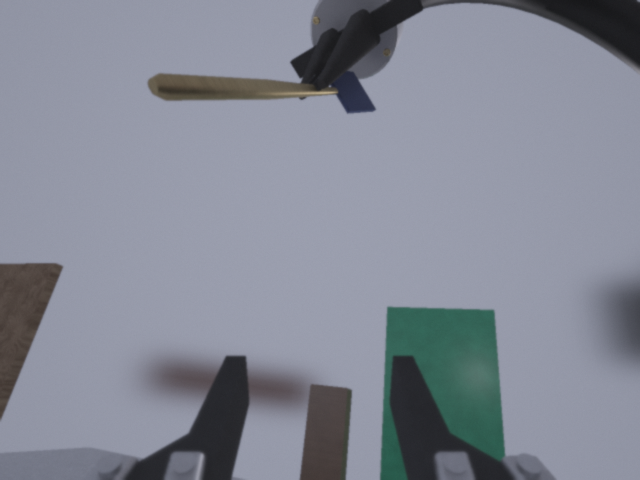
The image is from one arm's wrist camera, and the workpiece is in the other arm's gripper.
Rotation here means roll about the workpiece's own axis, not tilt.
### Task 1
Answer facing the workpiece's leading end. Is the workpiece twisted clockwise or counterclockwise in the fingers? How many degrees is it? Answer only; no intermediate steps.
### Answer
counterclockwise, 15°
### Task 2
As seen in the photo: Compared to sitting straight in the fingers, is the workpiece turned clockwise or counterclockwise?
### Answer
counterclockwise
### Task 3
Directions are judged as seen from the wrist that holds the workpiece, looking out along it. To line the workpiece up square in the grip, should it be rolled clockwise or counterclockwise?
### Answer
counterclockwise
